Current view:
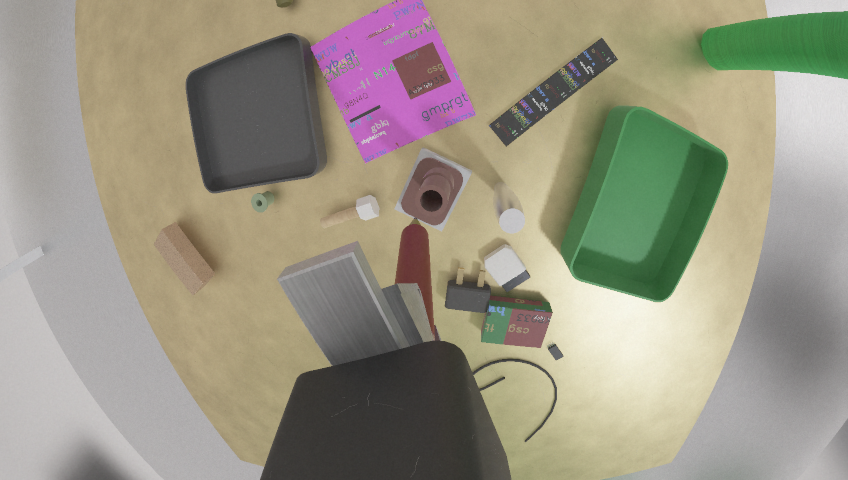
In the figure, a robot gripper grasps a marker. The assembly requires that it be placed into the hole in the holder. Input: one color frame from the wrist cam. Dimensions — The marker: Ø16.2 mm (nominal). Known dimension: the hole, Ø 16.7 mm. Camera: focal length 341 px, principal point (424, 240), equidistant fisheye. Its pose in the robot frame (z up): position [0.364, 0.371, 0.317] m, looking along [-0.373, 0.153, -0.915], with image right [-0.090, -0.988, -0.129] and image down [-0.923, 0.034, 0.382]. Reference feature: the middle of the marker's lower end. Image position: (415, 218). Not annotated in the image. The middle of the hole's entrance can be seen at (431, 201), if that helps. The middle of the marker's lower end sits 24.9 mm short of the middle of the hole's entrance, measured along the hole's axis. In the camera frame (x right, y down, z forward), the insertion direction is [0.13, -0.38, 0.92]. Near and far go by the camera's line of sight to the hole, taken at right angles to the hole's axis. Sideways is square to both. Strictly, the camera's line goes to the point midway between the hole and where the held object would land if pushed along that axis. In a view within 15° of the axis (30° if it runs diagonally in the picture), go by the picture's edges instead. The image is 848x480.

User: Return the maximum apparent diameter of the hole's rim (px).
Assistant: 23 px
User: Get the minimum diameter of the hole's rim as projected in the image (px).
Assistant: 21 px
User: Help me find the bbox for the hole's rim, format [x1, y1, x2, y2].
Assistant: [420, 190, 442, 211]
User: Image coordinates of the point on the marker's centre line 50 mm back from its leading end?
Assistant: (414, 248)
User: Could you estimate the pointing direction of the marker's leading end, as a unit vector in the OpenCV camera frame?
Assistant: [-0.01, -0.38, 0.92]
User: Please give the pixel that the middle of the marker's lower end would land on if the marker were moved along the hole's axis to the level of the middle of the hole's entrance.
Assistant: (420, 207)
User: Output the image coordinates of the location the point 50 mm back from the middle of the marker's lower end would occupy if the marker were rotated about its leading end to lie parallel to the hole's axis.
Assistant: (401, 248)
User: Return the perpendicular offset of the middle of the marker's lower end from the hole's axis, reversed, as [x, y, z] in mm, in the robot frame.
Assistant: [4.7, -8.5, 0.0]
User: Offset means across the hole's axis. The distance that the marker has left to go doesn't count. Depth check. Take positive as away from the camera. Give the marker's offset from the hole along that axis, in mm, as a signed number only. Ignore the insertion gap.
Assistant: +8
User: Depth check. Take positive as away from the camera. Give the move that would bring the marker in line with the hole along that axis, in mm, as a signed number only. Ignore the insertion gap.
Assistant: -8
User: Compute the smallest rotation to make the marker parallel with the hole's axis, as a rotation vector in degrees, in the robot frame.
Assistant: [-8, 1, 0]
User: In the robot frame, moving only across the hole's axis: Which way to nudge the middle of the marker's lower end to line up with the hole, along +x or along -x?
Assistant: +x
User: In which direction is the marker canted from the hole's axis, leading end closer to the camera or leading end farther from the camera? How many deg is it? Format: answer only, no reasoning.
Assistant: farther, 3.3 degrees
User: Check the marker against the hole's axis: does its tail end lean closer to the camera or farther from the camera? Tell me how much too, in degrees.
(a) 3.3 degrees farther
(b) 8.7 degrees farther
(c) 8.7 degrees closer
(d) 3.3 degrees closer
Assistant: d
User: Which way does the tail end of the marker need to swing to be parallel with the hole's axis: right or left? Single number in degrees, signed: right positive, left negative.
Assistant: -7.4
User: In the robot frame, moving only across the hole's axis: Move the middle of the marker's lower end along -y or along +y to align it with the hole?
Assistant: -y
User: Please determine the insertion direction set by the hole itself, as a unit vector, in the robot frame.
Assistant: [0.00, 0.00, -1.00]
